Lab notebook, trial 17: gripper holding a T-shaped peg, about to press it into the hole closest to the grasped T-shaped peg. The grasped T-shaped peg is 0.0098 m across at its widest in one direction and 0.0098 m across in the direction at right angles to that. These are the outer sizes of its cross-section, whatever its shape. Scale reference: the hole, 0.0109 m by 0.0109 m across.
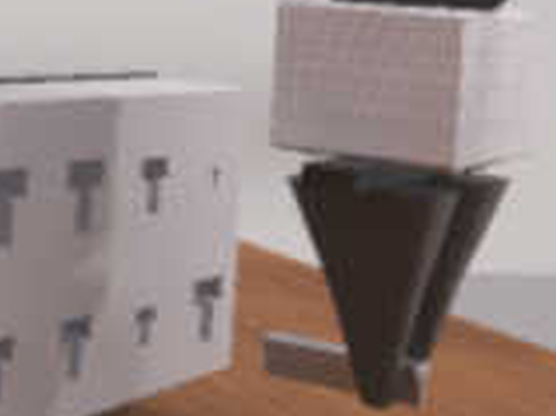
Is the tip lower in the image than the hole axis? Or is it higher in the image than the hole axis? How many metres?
0.0001 m higher

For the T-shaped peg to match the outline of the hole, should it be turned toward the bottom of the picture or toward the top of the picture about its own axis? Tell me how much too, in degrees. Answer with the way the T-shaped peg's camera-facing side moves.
Hard to tell from this view: probably between 24° up and 18° down. I'd look again from closer, or from another side.

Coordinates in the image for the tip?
(266, 353)

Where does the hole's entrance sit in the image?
(145, 329)

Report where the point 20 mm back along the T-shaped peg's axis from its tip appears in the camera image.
(343, 369)

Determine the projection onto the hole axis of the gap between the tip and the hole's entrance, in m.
0.0337

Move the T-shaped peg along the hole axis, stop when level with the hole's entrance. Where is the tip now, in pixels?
(145, 328)
